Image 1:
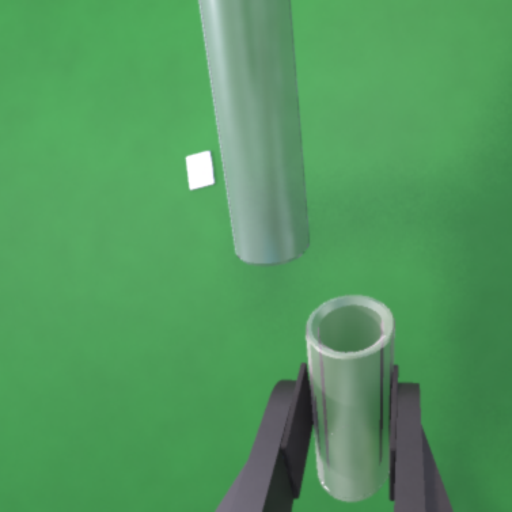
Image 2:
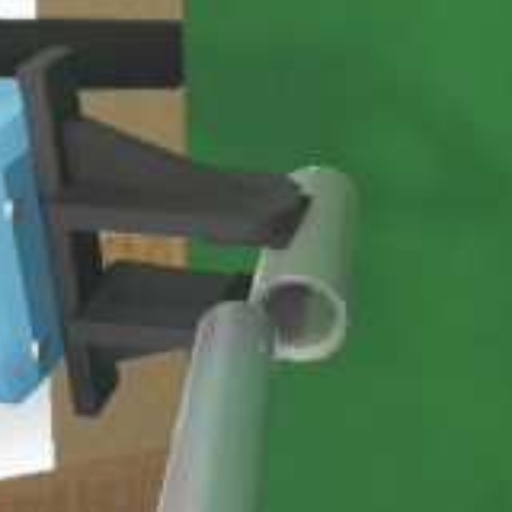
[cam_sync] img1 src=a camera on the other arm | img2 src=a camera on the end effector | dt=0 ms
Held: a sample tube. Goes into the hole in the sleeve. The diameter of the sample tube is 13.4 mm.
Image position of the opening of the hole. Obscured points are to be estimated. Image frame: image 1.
(351, 322)
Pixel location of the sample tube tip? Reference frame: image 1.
(274, 249)
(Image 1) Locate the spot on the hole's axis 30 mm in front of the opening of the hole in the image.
(347, 205)
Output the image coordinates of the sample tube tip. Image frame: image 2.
(238, 332)
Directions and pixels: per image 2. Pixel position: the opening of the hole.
(296, 320)
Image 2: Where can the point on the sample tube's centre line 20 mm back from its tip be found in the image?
(226, 406)
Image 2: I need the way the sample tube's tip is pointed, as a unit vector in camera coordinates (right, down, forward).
[0.03, -0.44, 0.90]
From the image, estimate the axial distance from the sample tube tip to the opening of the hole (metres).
0.0236
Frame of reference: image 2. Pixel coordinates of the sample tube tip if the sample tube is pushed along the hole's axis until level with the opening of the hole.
(258, 260)
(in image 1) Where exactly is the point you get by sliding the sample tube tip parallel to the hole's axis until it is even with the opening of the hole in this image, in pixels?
(284, 344)
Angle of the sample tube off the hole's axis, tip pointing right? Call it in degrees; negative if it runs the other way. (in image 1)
0
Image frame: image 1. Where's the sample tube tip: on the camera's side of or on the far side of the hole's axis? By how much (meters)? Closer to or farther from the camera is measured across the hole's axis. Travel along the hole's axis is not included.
0.0035 m to the camera's side
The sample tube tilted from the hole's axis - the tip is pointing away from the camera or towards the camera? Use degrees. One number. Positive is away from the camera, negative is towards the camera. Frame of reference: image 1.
-5
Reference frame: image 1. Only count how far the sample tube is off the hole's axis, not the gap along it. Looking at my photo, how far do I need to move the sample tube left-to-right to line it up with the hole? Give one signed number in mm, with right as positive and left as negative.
+14.5 mm
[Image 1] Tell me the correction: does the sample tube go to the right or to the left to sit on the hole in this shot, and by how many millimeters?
To the right, 14.5 millimeters
